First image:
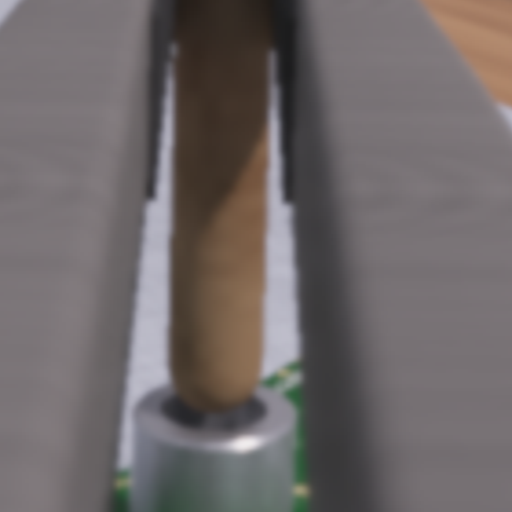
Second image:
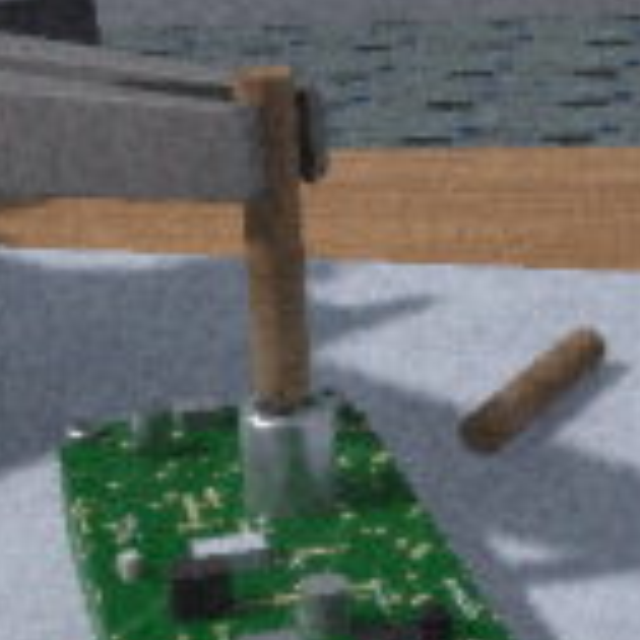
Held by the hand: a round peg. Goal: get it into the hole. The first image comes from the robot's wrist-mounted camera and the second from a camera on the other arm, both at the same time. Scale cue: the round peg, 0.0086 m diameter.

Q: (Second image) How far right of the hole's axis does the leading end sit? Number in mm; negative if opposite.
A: 0
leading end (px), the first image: (214, 407)
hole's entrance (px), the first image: (214, 408)
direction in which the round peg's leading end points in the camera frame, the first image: [-0.03, 0.98, 0.17]
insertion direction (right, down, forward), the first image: [-0.03, 0.98, 0.17]
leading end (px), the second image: (284, 403)
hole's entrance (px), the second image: (285, 404)
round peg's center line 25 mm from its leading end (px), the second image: (274, 247)
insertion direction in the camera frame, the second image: [0.08, 0.90, 0.42]
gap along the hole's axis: 0 mm
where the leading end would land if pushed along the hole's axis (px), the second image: (284, 404)
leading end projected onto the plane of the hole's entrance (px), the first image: (214, 409)
